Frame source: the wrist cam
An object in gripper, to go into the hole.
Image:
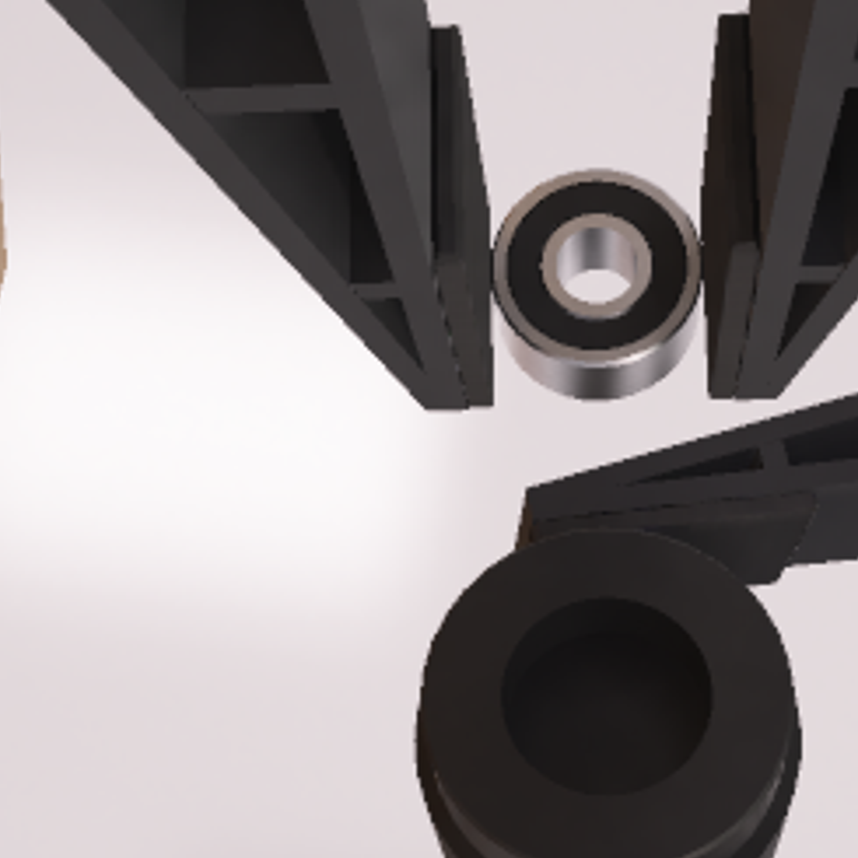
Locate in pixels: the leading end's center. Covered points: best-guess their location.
(597, 305)

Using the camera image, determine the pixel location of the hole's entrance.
(606, 694)

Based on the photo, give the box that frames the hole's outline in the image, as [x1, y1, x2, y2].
[501, 598, 712, 795]

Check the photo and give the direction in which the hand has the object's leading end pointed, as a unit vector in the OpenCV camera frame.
[0.03, 0.21, 0.98]

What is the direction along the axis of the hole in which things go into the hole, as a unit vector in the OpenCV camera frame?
[0.03, 0.38, 0.92]

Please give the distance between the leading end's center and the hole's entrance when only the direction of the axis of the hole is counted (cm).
1.3

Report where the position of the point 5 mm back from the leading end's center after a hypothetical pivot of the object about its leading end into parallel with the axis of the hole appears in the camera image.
(597, 267)

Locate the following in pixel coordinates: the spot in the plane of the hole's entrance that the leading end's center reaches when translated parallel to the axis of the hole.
(599, 392)

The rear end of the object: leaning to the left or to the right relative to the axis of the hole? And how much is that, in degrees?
0°

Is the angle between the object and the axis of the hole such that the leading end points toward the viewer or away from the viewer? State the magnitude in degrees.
10° away

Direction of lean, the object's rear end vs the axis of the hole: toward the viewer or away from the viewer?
Toward

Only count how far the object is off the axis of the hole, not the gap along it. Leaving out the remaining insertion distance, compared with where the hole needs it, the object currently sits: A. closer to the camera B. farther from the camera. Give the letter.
B
